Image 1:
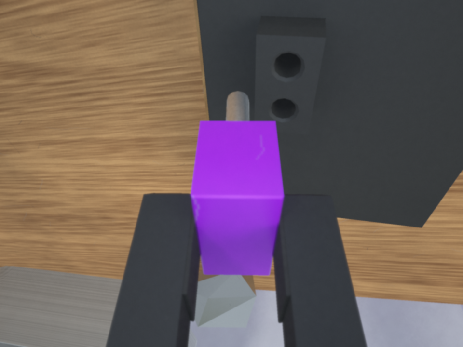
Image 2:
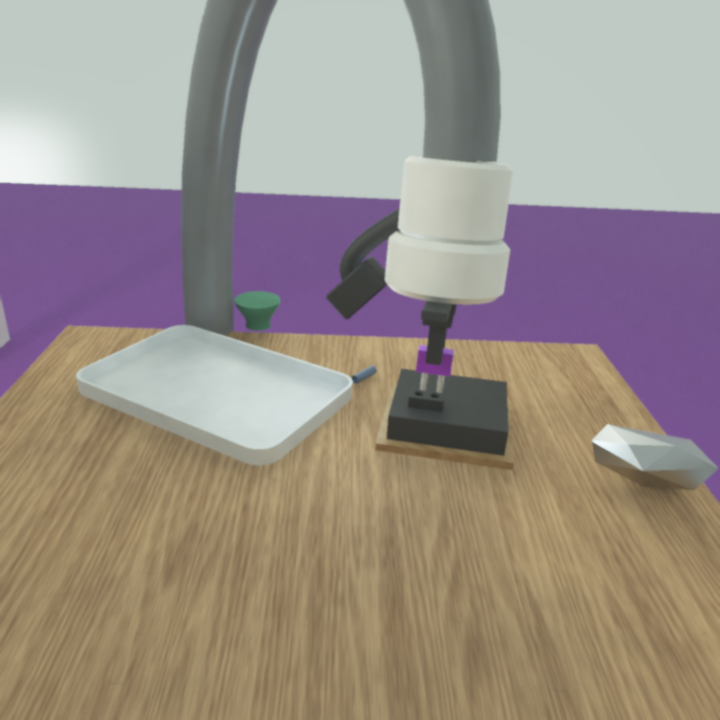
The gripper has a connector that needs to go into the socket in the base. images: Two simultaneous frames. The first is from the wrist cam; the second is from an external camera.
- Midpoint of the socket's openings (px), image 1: (285, 90)
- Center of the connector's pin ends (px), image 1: (237, 122)
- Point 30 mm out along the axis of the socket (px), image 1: (274, 185)
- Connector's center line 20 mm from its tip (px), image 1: (237, 189)
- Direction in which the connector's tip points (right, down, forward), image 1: [0.02, -0.74, 0.67]
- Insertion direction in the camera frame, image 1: [0.17, -0.73, 0.66]
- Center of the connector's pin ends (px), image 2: (431, 390)
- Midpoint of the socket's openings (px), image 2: (427, 394)
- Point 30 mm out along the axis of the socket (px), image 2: (430, 359)
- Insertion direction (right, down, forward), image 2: [-0.05, 0.89, 0.45]
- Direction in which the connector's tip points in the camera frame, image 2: [-0.08, 0.95, 0.31]
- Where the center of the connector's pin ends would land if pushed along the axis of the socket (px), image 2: (430, 401)
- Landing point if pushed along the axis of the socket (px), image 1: (243, 97)

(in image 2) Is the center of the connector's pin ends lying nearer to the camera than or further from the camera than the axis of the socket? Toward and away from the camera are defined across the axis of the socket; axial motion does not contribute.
Nearer

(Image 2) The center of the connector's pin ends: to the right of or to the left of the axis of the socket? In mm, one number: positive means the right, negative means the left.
2.8

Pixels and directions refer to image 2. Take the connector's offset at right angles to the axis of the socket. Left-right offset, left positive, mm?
-2.8 mm

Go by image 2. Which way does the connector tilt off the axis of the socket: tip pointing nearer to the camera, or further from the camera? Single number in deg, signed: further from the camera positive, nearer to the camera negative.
-9

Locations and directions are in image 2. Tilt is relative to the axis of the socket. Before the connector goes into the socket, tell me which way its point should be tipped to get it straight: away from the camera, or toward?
Away

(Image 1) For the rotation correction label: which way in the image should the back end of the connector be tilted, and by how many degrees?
Left, 9°

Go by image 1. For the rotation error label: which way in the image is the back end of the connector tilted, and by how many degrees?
Right, 9°
